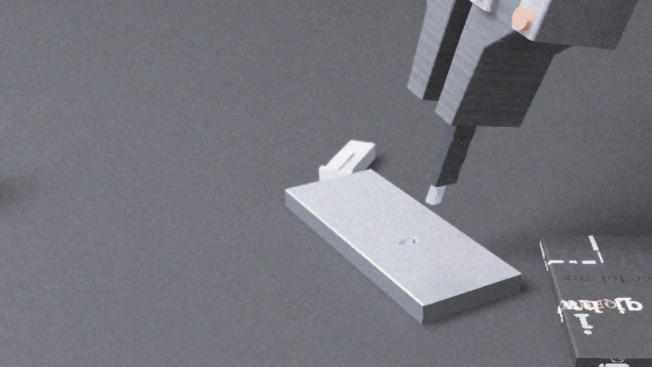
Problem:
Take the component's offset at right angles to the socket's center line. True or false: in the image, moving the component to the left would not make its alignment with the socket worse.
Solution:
True

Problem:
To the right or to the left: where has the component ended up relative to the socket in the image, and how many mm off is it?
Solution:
To the right, 6 mm

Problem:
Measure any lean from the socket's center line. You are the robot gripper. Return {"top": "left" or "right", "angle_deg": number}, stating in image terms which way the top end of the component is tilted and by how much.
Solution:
{"top": "right", "angle_deg": 16}

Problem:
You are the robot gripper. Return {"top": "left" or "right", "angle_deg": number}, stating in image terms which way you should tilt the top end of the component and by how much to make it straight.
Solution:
{"top": "left", "angle_deg": 16}

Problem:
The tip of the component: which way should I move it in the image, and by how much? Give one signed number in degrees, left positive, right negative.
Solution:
-16°
